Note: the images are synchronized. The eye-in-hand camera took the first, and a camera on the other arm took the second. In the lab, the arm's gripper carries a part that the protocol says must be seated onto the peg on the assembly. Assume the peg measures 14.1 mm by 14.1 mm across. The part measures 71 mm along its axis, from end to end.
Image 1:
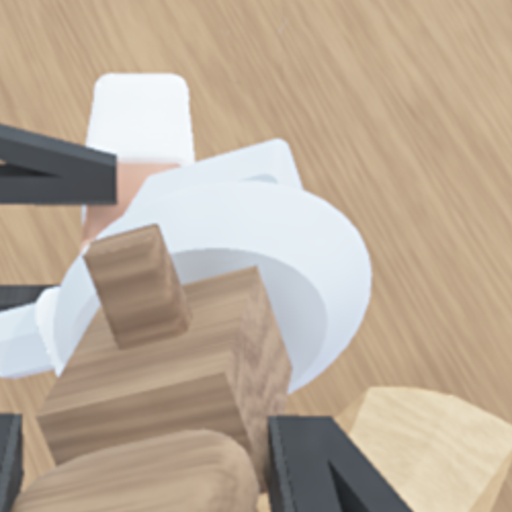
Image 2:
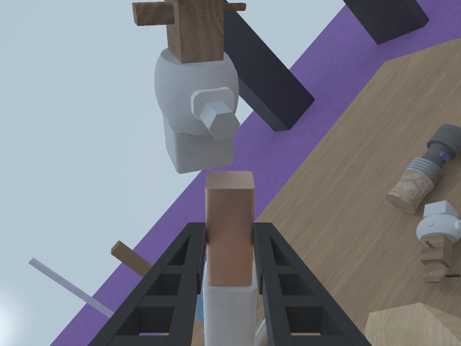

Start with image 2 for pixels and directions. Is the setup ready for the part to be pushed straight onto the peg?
No. Swing the part's rear end 11.0° away from the camera, pivoting on its leading end. Roll it 20.5° clockwise, as seen from its rear end. Shift the part 9 mm right and 13 mm toward the camera. Then push it straight on.
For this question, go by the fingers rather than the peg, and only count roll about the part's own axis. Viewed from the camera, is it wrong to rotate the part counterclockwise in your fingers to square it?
Yes
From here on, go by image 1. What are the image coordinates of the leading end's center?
x=236, y=226
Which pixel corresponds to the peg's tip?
x=135, y=291
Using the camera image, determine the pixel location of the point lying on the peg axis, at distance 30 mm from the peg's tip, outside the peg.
x=132, y=402
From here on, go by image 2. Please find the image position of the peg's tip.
x=229, y=179
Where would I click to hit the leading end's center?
x=198, y=155
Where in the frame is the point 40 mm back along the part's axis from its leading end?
x=193, y=24
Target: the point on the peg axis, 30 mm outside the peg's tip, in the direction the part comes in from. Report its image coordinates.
x=229, y=74
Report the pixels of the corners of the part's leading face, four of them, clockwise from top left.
x=165, y=147, x=216, y=139, x=235, y=164, x=177, y=175
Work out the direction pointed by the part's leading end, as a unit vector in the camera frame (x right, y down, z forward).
[-0.01, 0.85, 0.53]
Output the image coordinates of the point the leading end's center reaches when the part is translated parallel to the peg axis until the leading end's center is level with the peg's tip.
x=199, y=165
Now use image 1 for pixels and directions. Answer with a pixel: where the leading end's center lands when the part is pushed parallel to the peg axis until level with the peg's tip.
x=234, y=217
